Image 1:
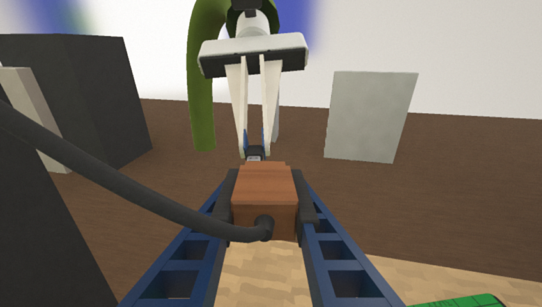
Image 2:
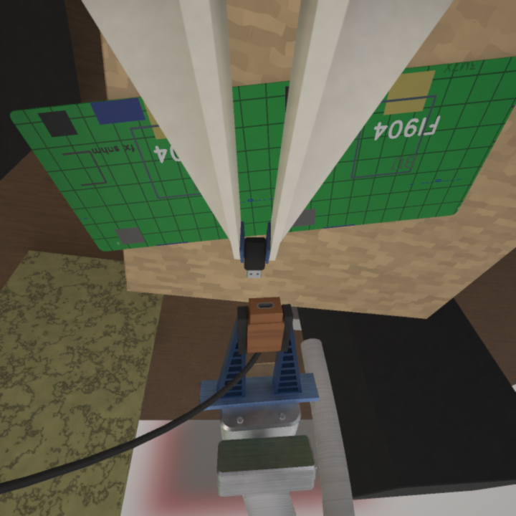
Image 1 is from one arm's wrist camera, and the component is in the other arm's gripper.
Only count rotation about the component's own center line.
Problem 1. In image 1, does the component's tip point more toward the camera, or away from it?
Toward
